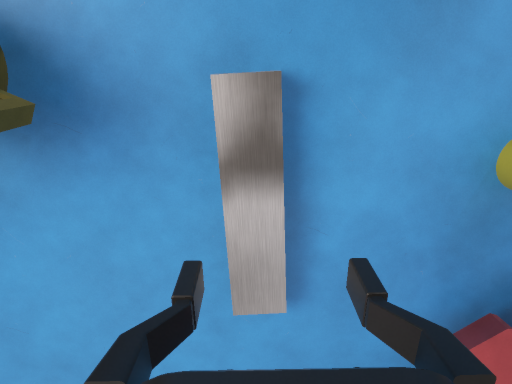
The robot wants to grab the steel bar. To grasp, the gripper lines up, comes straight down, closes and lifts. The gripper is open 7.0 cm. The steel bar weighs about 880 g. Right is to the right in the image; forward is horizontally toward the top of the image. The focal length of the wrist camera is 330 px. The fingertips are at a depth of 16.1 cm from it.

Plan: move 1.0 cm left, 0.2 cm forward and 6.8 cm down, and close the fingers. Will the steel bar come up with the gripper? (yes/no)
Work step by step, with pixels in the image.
Open fingertips: (202, 213) and (306, 212)
Their height above the table: 0.6 cm
Way in: clear.
The fingers overlap it by 1.1 cm from their tips.
Width at the pads: 3.8 cm
Once gripped, the pads press on it head-on.
Weight: about 880 g
Center of mass: (253, 205), 0.7 cm horizontally from the middle of where it's gripped
The pads can hold that.
Answer: yes
